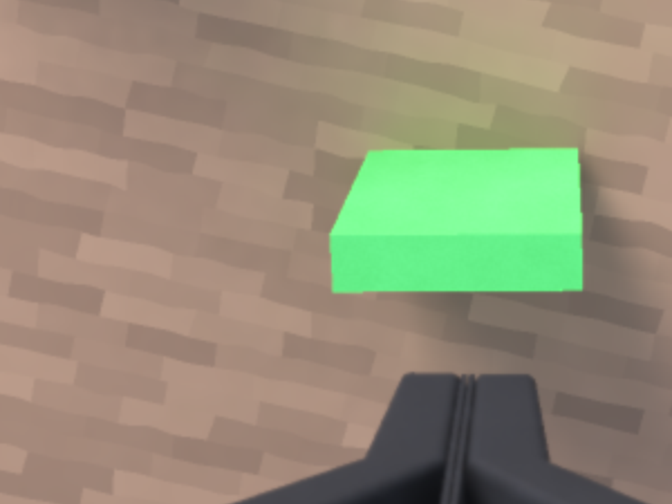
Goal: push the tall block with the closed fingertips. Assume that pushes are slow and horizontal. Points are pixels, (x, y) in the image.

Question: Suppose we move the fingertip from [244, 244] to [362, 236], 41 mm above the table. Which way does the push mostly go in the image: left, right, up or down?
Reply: right

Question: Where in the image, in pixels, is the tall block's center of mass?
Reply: [466, 214]

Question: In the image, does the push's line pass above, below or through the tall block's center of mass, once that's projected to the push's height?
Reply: Through it

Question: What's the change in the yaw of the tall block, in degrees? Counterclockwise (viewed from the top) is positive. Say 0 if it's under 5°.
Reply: 0
